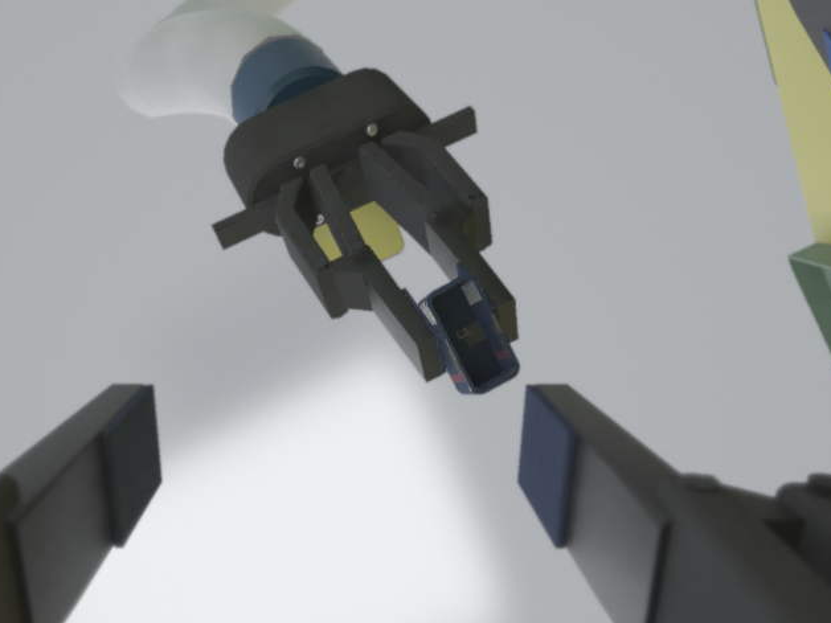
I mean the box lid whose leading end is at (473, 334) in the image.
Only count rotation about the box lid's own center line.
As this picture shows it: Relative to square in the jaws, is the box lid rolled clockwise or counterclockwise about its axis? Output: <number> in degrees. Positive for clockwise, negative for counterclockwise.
-3
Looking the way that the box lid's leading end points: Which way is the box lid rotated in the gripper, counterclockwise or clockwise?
clockwise
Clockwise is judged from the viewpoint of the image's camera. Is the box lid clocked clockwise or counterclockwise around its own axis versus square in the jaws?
counterclockwise
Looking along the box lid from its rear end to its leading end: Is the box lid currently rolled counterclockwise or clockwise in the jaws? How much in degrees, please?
3 degrees clockwise
